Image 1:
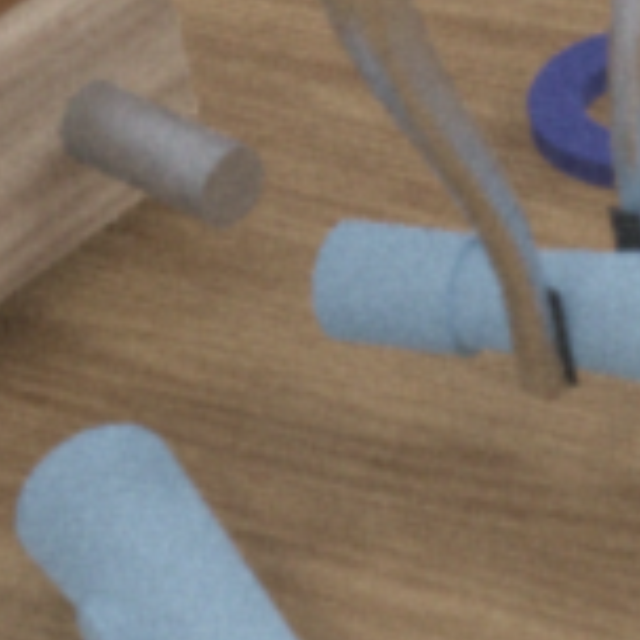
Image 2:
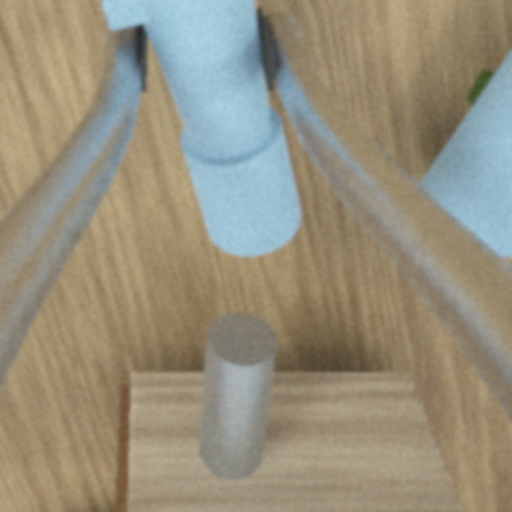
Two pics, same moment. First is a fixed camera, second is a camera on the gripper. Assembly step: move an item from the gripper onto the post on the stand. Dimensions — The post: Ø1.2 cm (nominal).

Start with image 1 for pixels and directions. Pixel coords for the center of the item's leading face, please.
(342, 280)
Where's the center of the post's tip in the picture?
(233, 187)
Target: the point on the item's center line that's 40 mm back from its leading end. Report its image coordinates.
(616, 314)
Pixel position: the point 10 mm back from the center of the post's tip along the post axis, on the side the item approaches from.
(286, 213)
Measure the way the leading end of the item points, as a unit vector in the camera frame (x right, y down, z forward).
[-0.92, -0.11, 0.39]
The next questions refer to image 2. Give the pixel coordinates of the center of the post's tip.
(241, 337)
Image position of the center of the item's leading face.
(253, 220)
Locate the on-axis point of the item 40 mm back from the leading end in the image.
(201, 21)
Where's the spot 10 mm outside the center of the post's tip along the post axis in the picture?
(246, 293)
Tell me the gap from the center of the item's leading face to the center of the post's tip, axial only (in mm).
20.4 mm
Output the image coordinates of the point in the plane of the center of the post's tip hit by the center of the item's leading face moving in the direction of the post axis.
(244, 311)
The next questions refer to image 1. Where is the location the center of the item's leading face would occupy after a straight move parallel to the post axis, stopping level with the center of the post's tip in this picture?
(233, 226)
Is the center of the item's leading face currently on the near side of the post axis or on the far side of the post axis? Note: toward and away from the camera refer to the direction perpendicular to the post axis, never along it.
far side
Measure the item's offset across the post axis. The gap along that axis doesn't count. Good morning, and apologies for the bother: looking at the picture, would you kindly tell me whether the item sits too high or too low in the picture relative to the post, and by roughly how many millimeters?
Too low, by 4.7 mm
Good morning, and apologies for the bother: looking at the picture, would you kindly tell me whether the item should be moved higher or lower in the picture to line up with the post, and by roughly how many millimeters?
Higher, by 4.7 mm
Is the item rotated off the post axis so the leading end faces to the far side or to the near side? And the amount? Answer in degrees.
near side, 6 deg
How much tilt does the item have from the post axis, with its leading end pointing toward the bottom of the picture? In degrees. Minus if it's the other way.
17
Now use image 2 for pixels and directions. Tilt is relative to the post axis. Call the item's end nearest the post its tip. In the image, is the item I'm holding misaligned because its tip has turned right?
Yes
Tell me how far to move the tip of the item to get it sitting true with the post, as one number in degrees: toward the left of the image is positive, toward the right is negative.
15°
